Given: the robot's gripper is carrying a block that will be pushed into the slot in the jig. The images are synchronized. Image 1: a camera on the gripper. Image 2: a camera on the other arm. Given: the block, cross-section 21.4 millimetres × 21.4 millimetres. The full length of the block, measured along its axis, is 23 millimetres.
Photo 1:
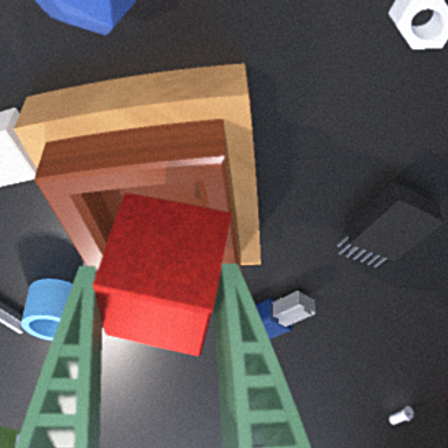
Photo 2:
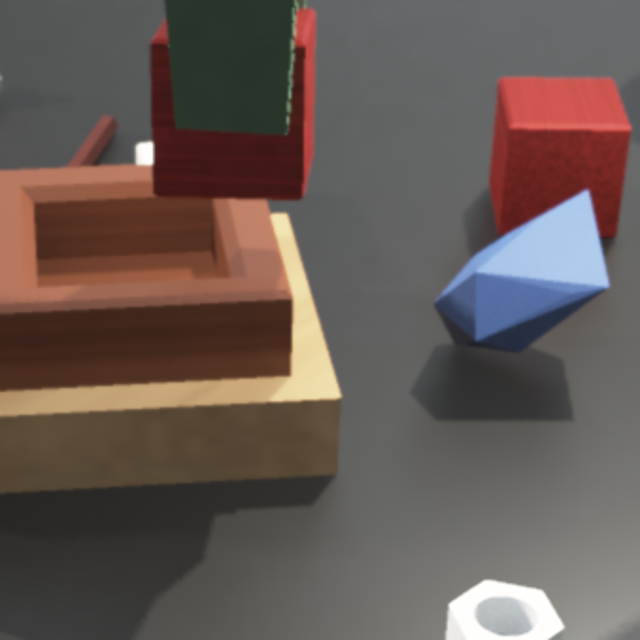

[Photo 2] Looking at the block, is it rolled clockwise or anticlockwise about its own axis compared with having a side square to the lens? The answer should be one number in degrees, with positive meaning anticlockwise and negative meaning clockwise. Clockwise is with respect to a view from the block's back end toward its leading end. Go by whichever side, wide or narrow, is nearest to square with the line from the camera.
-6
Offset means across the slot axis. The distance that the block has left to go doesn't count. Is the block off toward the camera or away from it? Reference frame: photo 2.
toward
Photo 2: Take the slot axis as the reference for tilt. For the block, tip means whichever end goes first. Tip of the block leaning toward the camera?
Yes
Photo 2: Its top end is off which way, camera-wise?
Away from the camera.
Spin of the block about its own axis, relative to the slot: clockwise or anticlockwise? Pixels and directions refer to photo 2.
clockwise
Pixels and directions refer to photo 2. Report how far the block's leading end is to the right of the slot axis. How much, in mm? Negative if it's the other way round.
+16.2
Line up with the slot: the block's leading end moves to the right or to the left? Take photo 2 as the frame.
left
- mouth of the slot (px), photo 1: (150, 229)
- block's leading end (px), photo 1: (176, 231)
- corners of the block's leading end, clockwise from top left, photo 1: (129, 193), (228, 211), (217, 265), (133, 248)
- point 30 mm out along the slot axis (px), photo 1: (139, 333)
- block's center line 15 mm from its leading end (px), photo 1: (160, 290)
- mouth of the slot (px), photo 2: (128, 229)
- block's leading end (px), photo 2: (235, 178)
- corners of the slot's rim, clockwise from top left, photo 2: (32, 191), (212, 183), (232, 271), (37, 280)
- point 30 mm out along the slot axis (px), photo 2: (124, 47)
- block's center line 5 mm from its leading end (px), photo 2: (235, 145)
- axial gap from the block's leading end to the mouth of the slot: 13.3 mm
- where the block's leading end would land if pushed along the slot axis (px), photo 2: (234, 257)
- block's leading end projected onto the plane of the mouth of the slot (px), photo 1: (179, 186)
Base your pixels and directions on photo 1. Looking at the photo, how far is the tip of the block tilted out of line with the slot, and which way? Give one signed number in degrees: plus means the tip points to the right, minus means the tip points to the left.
9°
